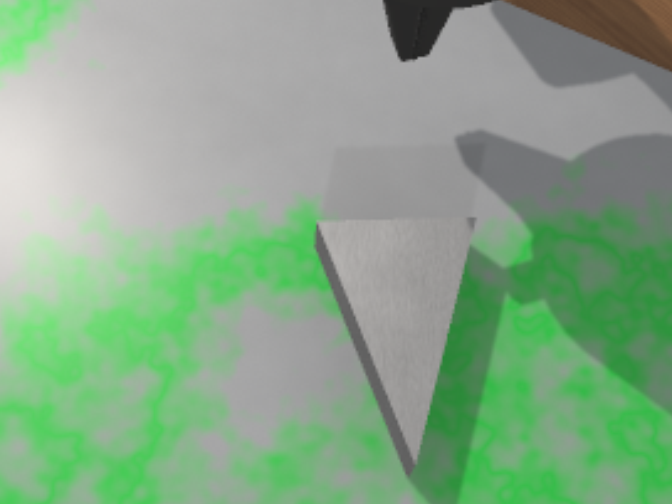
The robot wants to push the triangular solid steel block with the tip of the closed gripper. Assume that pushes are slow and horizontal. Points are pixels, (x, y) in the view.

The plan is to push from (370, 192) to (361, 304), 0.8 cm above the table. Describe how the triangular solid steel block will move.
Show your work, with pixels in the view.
In the view, it goes mostly down.
The center of mass is at (399, 307). Projected to the push's height, it's at (397, 311).
The push's line passes left of the center of mass.
Pushing down, left of the center of mass, turns it counterclockwise.
Answer: It slides, and turns counterclockwise by about 25° (seen from above).
